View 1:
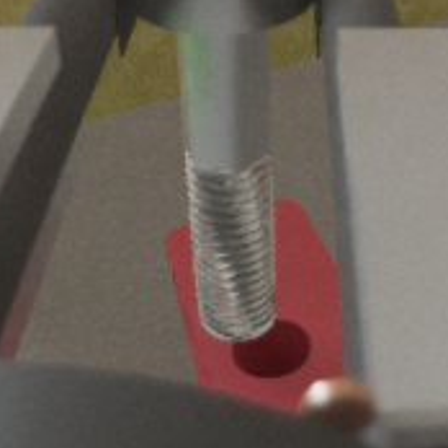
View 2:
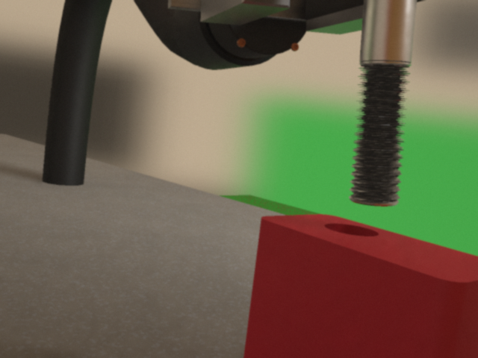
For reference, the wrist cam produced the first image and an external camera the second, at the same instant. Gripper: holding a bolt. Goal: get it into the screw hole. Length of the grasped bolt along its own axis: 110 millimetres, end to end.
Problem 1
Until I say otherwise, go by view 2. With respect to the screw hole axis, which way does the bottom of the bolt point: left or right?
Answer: Right
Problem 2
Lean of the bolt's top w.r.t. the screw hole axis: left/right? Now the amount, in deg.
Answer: 3.8° left
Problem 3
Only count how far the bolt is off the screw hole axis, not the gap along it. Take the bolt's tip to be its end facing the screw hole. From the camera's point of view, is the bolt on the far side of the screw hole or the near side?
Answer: The far side
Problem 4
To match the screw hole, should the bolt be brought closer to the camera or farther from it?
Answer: Closer
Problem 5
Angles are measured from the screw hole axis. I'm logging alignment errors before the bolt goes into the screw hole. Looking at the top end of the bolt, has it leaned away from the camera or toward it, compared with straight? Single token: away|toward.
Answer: toward
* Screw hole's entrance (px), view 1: [271, 348]
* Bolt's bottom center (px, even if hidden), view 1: [237, 316]
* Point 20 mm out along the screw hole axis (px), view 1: [263, 296]
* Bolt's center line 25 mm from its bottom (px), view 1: [233, 245]
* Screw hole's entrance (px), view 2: [351, 229]
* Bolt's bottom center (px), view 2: [373, 201]
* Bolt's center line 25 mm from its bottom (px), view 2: [378, 139]
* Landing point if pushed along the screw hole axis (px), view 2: [369, 231]
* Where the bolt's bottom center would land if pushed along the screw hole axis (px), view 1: [243, 345]
